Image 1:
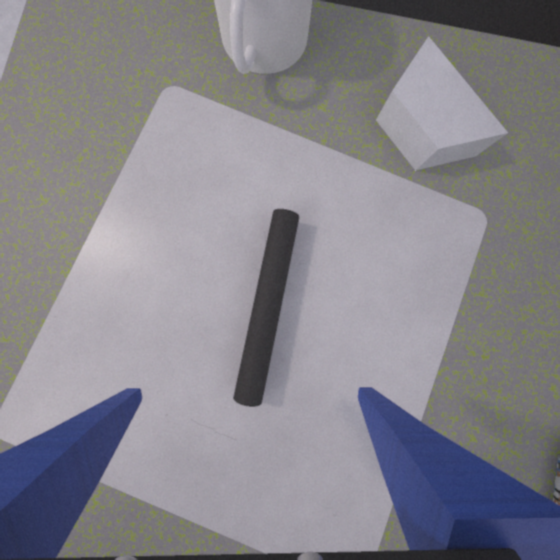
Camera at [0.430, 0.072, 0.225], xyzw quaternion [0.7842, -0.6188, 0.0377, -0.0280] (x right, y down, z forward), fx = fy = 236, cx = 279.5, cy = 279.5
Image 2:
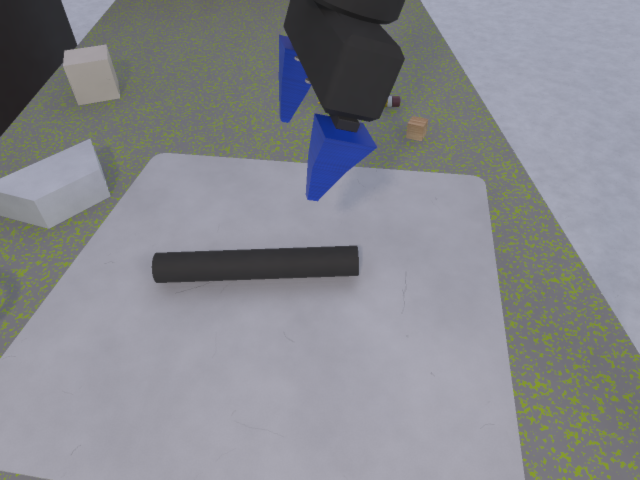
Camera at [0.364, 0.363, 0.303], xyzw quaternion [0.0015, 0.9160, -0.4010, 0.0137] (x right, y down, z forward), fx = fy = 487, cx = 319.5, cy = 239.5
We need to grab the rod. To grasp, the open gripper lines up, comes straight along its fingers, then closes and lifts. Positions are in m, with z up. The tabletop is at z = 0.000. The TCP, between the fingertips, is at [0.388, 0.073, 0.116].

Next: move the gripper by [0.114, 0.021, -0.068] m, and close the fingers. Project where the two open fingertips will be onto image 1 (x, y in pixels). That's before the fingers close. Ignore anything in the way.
[206, 203] and [330, 205]

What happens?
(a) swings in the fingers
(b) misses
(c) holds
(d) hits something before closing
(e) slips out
b

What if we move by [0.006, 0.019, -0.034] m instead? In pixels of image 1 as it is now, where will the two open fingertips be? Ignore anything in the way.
[146, 353] and [309, 353]

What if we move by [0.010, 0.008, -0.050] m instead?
[177, 344] and [323, 344]

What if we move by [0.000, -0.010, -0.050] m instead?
[199, 367] and [345, 366]

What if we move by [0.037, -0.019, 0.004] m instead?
[203, 320] and [420, 321]
